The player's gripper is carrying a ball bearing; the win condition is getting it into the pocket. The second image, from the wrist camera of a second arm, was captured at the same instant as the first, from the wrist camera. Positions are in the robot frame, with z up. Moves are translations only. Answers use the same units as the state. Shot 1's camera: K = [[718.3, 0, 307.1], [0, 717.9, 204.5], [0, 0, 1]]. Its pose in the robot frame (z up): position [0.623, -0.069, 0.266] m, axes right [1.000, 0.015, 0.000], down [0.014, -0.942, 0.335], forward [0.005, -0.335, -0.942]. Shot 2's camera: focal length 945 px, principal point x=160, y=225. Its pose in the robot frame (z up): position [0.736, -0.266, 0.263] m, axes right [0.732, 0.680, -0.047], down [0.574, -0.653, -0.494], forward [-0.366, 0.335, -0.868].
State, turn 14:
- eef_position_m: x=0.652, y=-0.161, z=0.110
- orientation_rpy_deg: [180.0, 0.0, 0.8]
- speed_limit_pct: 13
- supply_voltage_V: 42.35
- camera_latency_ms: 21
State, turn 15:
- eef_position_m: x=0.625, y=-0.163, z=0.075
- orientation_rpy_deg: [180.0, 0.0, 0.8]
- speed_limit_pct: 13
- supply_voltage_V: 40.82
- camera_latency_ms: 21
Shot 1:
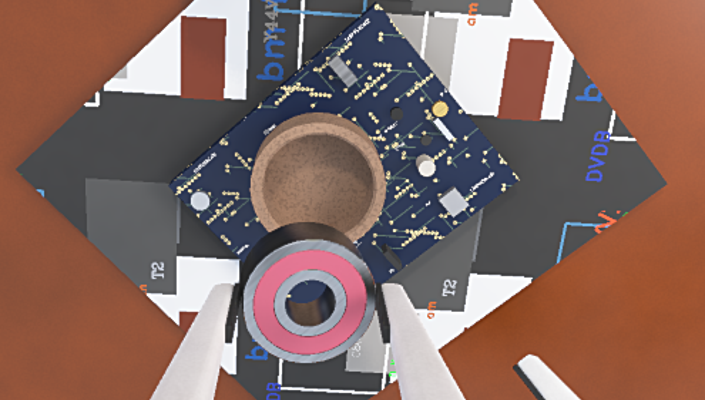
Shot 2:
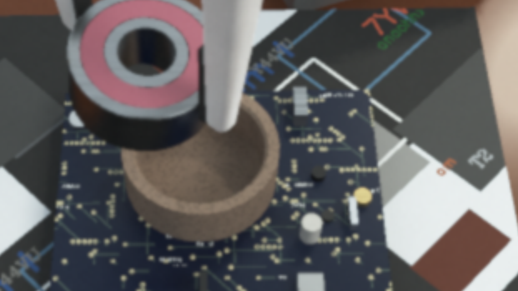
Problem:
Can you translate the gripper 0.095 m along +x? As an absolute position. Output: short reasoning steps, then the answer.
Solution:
Now at x=0.625, y=-0.163, z=0.075
Move by x=0.095, y=0.000, z=0.000
x: 0.625 + 0.095 = 0.720
y: -0.163 + 0.000 = -0.163
z: 0.075 + 0.000 = 0.075
Answer: x=0.720, y=-0.163, z=0.075

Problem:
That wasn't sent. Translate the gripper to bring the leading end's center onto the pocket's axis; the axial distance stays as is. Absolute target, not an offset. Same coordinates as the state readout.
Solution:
x=0.630, y=-0.147, z=0.075

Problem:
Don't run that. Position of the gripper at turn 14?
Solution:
x=0.652, y=-0.161, z=0.110

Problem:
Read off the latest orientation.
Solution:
[180.0, 0.0, 0.8]
